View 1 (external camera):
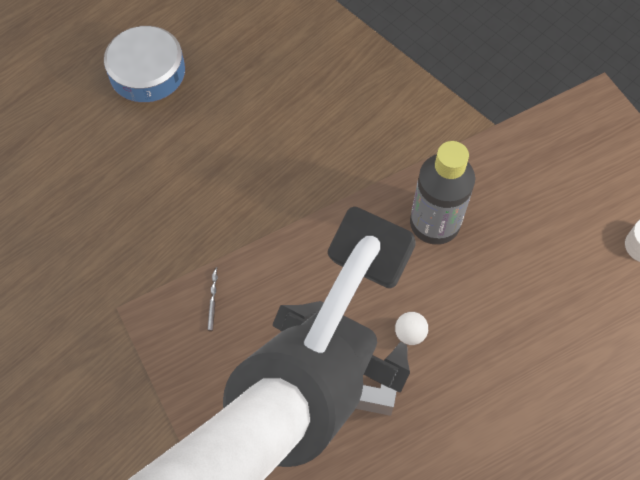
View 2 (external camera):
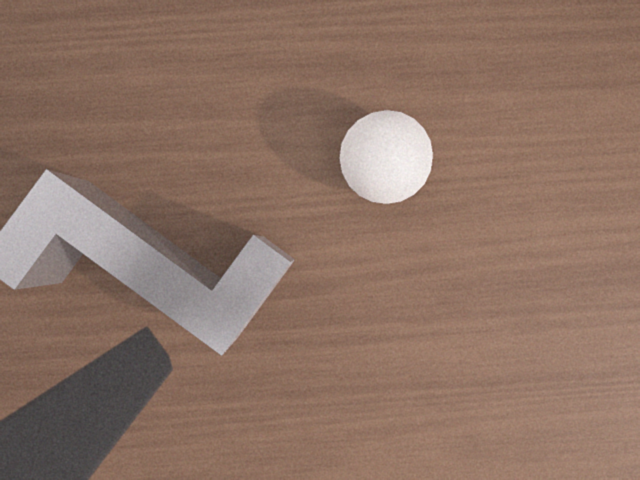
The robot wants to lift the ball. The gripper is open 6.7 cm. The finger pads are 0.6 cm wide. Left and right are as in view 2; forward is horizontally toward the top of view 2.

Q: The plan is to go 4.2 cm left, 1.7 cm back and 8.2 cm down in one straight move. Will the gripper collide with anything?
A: No.
